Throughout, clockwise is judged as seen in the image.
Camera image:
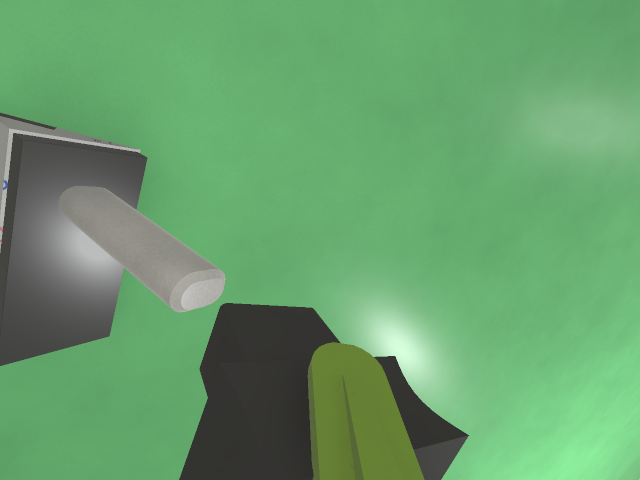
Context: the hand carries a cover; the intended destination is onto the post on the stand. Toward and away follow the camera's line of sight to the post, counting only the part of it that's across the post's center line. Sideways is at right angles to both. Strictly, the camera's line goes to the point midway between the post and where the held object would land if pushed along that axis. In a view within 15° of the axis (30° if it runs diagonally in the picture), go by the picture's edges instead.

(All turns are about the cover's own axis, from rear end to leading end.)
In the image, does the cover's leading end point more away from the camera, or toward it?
away
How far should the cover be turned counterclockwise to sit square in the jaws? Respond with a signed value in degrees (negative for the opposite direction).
9
